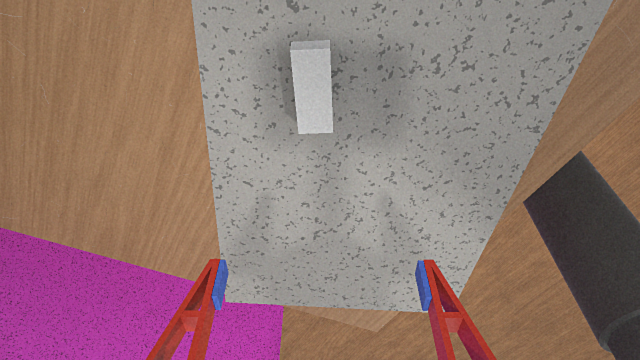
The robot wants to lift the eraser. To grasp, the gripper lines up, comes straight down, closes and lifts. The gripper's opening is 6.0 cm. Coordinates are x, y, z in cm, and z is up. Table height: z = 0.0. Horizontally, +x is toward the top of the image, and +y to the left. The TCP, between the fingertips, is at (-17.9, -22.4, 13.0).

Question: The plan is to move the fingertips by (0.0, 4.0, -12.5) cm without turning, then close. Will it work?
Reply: No

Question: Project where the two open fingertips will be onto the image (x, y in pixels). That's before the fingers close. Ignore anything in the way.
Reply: (195, 82) and (304, 83)

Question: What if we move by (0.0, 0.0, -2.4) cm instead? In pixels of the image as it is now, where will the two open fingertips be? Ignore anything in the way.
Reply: (239, 213) and (404, 213)

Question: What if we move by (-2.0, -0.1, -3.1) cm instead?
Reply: (249, 234) and (396, 235)

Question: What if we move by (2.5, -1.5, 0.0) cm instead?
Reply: (266, 208) and (482, 209)

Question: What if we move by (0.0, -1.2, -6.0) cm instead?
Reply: (280, 153) and (420, 154)

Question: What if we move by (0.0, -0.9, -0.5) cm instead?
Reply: (257, 254) and (441, 254)

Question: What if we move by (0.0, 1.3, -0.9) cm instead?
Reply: (192, 243) and (370, 244)

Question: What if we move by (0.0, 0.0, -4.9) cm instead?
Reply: (248, 168) and (395, 169)

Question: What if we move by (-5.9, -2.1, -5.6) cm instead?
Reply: (304, 250) and (421, 250)
